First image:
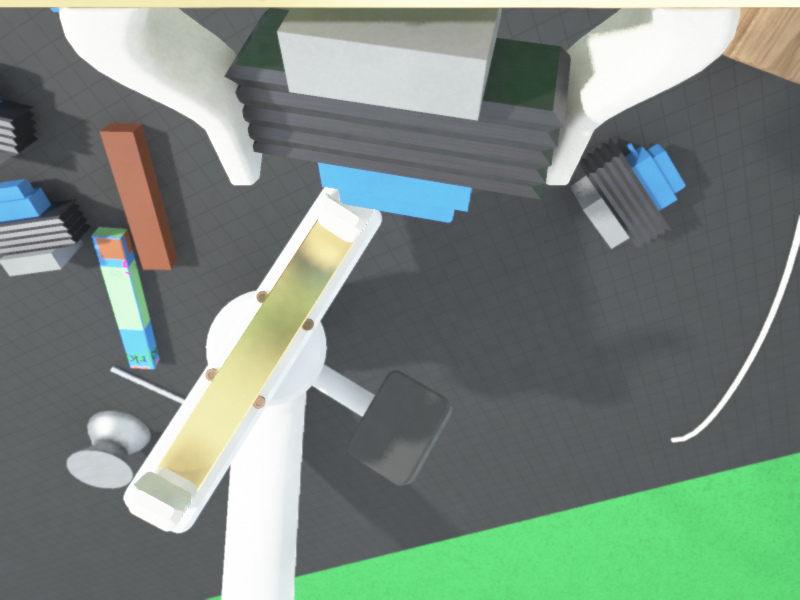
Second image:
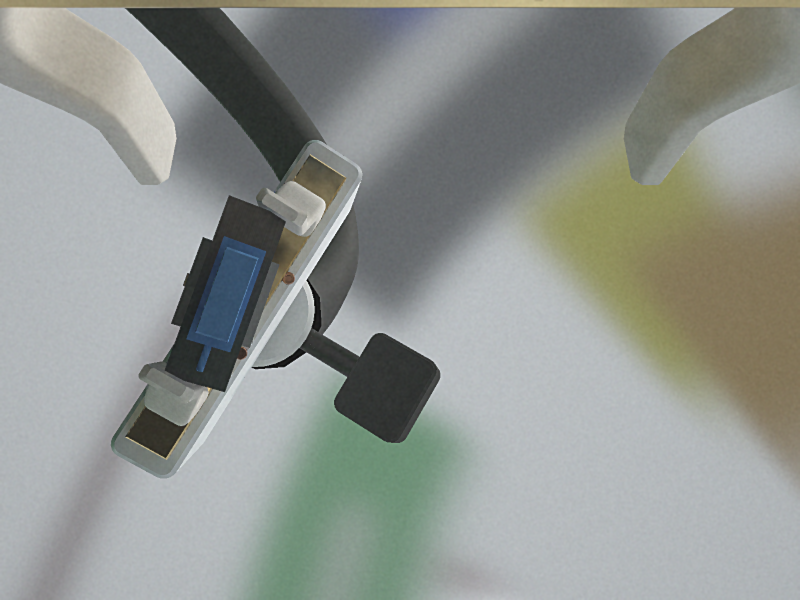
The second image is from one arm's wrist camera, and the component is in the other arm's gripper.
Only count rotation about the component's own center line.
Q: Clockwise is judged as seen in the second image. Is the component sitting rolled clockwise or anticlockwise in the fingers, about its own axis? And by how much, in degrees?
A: 13° anticlockwise
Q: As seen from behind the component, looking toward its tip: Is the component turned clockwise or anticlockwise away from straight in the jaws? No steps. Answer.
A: clockwise
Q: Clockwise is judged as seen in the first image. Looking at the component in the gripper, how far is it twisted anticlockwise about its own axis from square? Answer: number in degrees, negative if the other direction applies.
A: -13
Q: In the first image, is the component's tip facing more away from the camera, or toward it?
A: away
